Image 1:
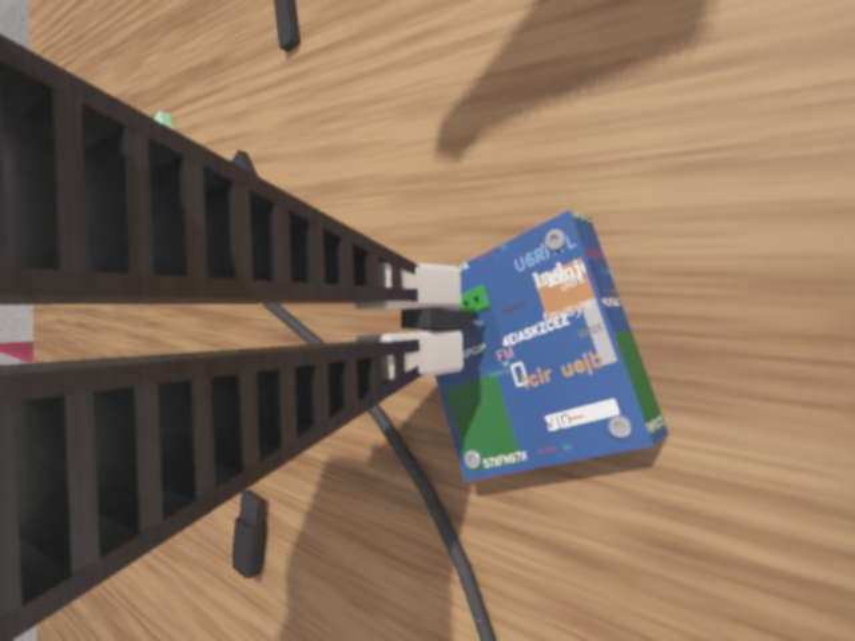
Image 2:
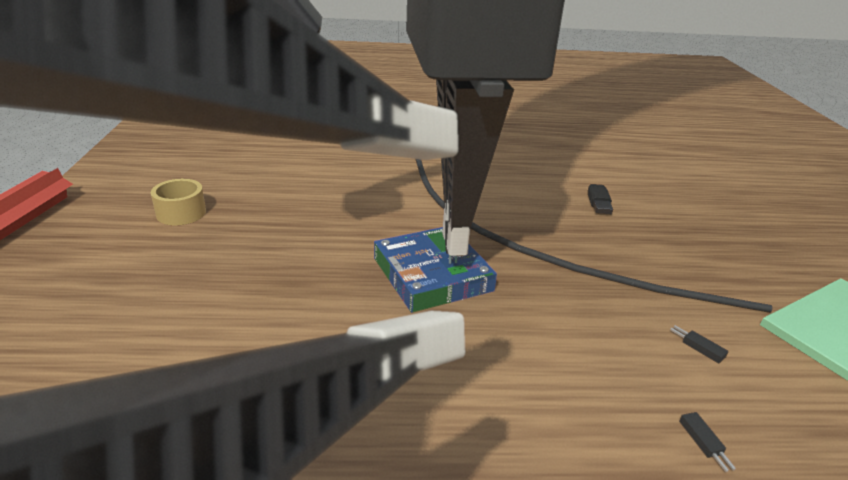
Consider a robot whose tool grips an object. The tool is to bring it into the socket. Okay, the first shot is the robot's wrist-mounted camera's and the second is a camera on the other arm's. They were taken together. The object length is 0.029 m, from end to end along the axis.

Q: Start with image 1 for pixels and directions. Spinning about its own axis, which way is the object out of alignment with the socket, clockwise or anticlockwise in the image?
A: It's out clockwise.
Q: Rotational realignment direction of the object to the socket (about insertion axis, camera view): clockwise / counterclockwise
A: counterclockwise
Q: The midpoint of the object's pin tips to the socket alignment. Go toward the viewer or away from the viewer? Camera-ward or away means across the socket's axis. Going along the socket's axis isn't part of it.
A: Away
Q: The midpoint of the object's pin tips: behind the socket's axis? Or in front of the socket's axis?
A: In front
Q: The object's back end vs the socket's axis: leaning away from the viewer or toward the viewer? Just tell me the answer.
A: Toward
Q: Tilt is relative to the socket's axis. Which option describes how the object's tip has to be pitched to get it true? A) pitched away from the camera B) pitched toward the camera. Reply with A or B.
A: B
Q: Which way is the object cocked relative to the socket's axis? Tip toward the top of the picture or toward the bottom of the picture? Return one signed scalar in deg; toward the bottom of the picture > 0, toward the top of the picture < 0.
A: 3.9
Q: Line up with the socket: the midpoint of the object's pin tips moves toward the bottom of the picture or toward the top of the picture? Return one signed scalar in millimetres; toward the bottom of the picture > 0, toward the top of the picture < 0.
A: -5.8
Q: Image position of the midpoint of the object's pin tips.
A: (476,323)
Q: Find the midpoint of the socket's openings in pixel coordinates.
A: (470,302)
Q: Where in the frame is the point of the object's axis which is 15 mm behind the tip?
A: (447,320)
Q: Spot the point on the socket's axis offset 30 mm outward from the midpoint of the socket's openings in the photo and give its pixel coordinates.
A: (396,301)
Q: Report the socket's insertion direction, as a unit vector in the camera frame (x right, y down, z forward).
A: [0.63, -0.03, 0.78]
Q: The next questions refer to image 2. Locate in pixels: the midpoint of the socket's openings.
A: (457,268)
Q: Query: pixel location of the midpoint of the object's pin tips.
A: (452,262)
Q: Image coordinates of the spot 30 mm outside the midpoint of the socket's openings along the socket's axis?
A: (462,224)
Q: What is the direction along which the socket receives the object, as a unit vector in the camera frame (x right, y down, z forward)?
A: [-0.05, 0.84, 0.54]
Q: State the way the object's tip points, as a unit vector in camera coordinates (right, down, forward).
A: [0.03, 0.80, 0.60]
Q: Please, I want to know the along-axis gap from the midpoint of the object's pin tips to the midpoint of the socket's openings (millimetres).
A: 0.4
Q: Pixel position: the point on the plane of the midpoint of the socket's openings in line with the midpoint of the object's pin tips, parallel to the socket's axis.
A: (452,263)
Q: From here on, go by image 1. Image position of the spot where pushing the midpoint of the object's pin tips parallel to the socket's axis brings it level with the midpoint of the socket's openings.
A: (477,323)
